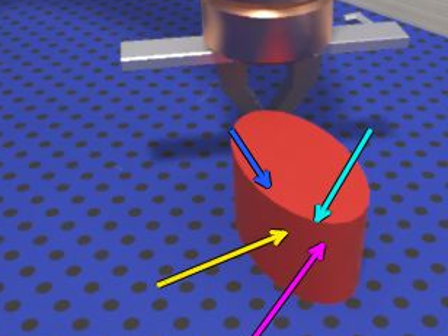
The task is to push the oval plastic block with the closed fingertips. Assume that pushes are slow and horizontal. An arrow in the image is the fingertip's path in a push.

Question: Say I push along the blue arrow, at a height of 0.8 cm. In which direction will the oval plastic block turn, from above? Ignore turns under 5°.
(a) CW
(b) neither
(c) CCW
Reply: b
